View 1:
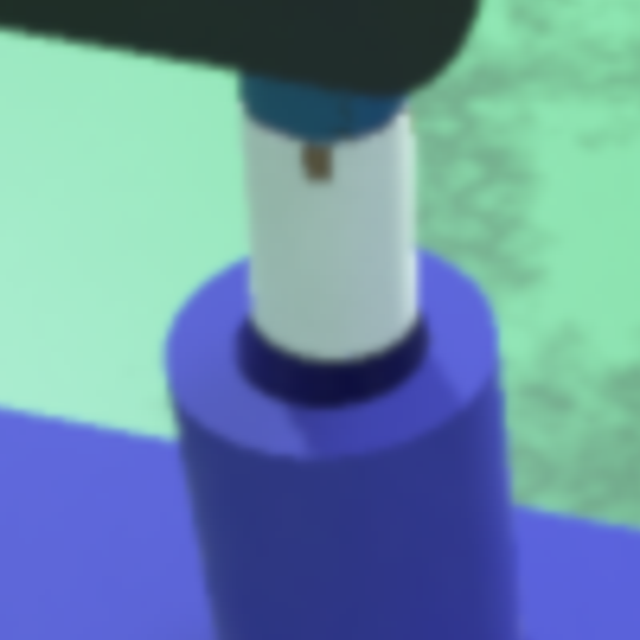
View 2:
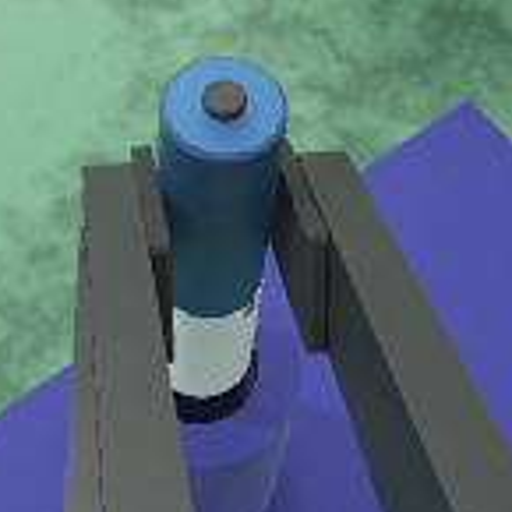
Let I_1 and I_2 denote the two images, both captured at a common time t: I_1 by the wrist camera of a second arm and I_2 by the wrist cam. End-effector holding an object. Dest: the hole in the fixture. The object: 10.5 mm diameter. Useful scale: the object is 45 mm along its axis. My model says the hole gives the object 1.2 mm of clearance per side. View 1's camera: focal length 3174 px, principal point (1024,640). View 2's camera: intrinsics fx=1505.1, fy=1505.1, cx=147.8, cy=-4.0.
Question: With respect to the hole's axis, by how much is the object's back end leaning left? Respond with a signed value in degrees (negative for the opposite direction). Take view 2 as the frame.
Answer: 0

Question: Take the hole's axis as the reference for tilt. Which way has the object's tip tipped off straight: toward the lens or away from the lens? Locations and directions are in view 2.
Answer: Toward the lens, by 4°.

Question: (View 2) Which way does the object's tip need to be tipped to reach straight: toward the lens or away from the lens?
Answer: Away from the lens, by 4°.
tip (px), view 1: (334,311)
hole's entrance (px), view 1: (332,342)
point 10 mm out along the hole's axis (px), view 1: (316,225)
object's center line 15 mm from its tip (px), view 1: (325,123)
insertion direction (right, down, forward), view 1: [-0.06, 0.68, 0.73]
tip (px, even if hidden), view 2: (199,350)
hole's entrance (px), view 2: (196,363)
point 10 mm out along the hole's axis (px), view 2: (200,325)
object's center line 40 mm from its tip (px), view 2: (221,132)
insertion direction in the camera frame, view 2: [-0.01, 0.58, 0.82]
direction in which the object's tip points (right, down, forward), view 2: [-0.02, 0.63, 0.77]
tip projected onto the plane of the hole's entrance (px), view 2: (198,360)
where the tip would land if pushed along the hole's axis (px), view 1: (338,342)
